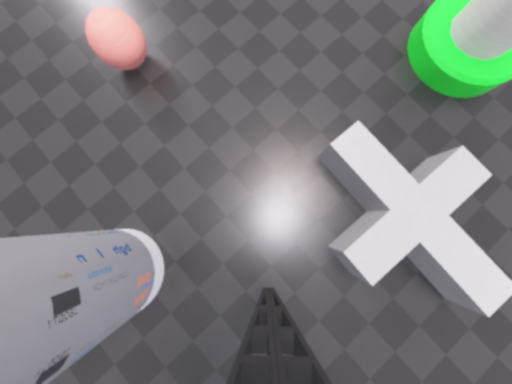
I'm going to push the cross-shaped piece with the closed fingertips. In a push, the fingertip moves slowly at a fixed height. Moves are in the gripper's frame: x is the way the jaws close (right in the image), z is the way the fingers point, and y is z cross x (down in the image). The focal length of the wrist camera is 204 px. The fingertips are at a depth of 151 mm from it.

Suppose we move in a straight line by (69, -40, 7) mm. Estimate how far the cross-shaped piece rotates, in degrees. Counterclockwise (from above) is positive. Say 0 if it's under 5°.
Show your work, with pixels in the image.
The push goes from (268, 294) to (359, 240).
In the image, it goes mostly right.
The center of mass is at (403, 213).
The push's line passes through the center of mass.
Pushing right, through the center of mass, slides it with almost no turn.
Answer: 0
